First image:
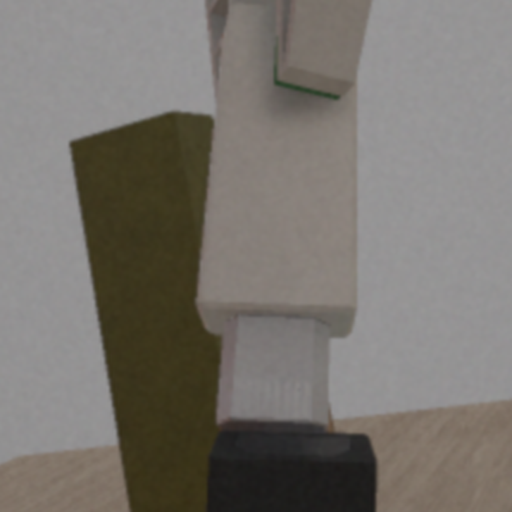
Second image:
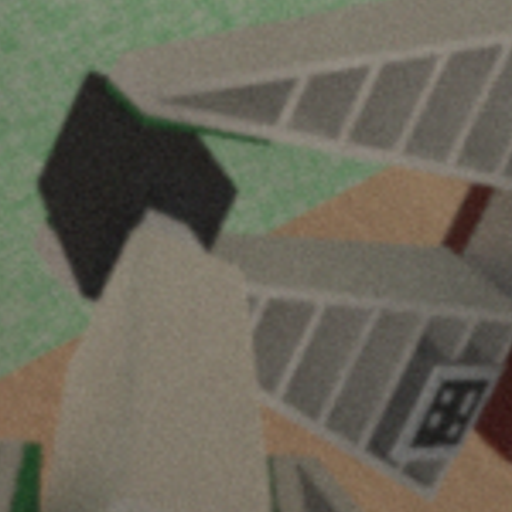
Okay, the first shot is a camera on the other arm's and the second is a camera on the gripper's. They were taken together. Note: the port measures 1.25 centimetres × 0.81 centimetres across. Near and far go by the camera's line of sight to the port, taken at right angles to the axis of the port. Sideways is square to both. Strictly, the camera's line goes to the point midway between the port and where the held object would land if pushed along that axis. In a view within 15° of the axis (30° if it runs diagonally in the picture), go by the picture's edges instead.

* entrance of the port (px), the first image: (293, 444)
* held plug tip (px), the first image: (272, 426)
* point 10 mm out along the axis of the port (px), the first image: (296, 349)
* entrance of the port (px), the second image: (160, 241)
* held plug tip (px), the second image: (157, 270)
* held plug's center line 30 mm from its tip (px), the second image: (151, 433)
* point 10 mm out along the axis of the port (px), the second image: (190, 295)
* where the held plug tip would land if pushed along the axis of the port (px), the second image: (152, 260)
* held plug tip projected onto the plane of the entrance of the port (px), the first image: (271, 444)
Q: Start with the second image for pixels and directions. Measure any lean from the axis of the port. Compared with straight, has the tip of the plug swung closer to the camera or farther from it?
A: farther
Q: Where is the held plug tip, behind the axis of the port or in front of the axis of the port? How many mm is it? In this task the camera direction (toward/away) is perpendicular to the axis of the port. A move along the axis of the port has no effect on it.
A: behind, 1.6 mm
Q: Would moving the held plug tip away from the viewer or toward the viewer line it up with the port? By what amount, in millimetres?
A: toward, 1.6 mm
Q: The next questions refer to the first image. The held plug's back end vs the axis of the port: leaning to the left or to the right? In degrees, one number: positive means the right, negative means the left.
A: +1
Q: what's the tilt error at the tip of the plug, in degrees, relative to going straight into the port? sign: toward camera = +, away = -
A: +21°
